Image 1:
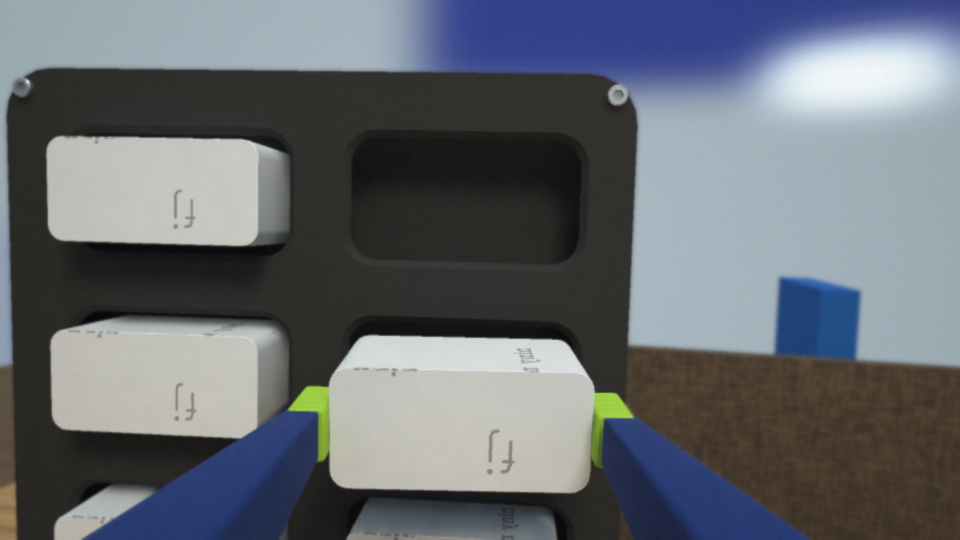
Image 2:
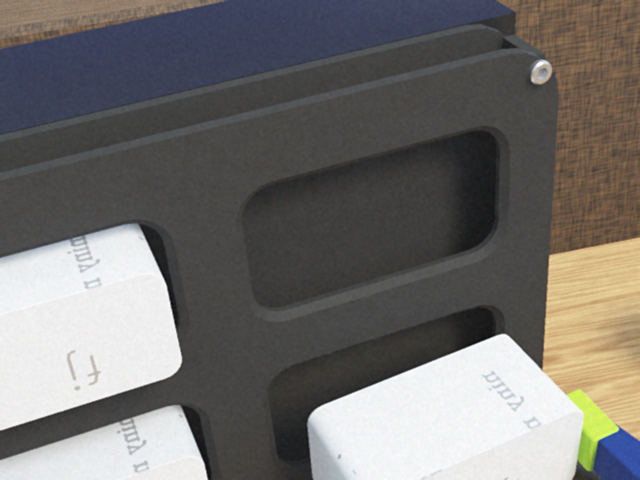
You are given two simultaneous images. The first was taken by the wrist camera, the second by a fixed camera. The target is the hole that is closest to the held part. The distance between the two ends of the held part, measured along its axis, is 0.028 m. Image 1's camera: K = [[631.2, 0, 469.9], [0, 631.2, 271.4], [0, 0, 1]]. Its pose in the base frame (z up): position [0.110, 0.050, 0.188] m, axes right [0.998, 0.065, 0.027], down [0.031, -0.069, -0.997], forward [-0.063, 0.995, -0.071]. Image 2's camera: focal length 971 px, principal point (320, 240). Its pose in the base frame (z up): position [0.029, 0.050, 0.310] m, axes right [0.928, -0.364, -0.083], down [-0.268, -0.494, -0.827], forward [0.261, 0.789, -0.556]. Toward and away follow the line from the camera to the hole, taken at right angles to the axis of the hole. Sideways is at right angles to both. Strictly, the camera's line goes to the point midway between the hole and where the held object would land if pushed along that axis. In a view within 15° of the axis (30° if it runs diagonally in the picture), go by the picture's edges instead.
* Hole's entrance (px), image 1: (458, 385)
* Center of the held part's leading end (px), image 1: (461, 388)
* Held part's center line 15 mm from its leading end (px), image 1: (461, 409)
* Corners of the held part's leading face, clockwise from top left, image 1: (353, 335), (572, 340), (567, 440), (353, 436)
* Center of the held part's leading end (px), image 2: (412, 408)
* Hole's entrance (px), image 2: (390, 390)
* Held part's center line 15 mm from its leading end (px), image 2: (446, 451)
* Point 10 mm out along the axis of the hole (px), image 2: (408, 416)
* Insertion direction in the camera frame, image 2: [-0.36, -0.49, 0.79]
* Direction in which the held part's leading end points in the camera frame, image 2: [-0.43, -0.52, 0.73]
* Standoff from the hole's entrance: 9 mm
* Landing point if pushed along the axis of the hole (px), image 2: (395, 383)
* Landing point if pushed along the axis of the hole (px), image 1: (464, 379)

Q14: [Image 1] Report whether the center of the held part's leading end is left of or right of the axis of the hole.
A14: Right

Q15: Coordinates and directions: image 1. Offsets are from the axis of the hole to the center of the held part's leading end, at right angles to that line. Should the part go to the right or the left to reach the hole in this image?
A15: The left

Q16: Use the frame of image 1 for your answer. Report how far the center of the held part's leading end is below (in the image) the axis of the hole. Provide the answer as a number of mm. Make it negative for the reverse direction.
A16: -2

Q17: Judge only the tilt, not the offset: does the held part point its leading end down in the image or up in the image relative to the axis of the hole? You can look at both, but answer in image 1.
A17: Up

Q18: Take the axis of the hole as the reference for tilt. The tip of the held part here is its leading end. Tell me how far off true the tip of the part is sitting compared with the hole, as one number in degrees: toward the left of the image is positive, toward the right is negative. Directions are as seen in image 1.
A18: 4°

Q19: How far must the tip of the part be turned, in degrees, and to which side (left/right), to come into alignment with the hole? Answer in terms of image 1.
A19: 4 degrees, right
